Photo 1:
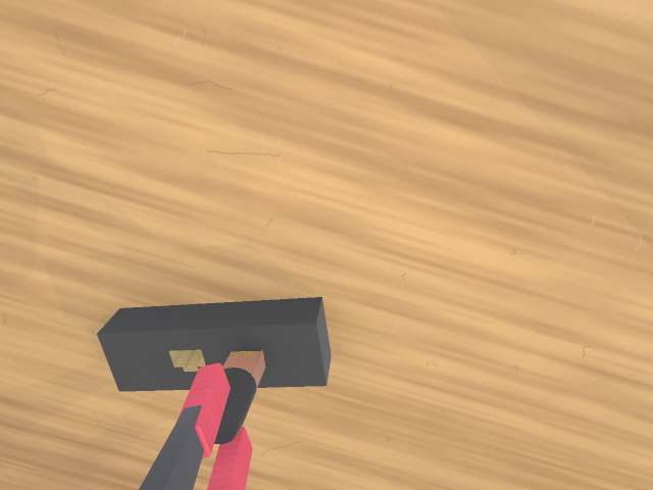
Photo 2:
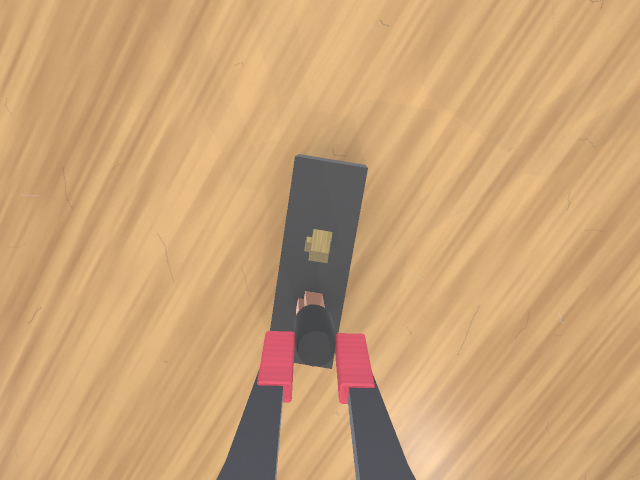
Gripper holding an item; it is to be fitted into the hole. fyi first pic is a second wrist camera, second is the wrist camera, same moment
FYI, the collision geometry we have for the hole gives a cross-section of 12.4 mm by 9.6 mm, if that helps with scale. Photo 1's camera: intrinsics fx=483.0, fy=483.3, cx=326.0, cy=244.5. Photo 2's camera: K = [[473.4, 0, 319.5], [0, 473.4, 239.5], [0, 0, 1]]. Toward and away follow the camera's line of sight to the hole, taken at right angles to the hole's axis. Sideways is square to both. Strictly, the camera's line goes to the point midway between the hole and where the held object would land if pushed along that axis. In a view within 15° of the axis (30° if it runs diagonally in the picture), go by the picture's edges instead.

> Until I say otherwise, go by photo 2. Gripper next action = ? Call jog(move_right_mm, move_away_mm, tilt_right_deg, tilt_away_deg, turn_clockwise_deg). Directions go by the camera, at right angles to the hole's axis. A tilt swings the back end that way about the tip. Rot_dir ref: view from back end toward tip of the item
jog(0.1, -23.7, -6, 0, -1)
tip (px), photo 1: (248, 359)
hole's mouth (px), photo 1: (187, 358)
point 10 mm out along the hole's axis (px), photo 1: (176, 376)
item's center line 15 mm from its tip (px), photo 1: (236, 384)
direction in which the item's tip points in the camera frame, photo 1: [0.11, -0.32, 0.94]
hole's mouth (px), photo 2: (320, 246)
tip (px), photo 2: (311, 306)
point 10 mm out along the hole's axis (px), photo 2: (319, 252)
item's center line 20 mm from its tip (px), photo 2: (313, 327)
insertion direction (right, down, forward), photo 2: [0.04, -0.22, 0.97]
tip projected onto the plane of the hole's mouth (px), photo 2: (311, 304)
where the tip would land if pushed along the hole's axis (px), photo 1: (249, 355)
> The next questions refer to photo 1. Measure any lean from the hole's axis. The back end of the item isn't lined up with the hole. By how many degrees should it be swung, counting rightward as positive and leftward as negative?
+3°
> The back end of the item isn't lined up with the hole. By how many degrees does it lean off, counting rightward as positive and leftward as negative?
-3°
